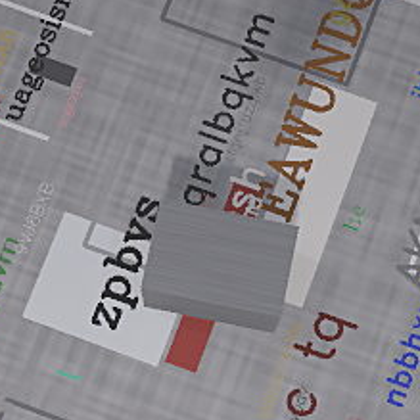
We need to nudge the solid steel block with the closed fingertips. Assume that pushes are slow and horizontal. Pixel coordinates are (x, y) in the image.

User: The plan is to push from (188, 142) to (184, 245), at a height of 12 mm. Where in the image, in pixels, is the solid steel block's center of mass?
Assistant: (218, 268)

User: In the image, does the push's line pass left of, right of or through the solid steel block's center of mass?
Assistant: Left of it

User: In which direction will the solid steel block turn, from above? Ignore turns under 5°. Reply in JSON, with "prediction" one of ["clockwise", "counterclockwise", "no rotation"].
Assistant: {"prediction": "counterclockwise"}
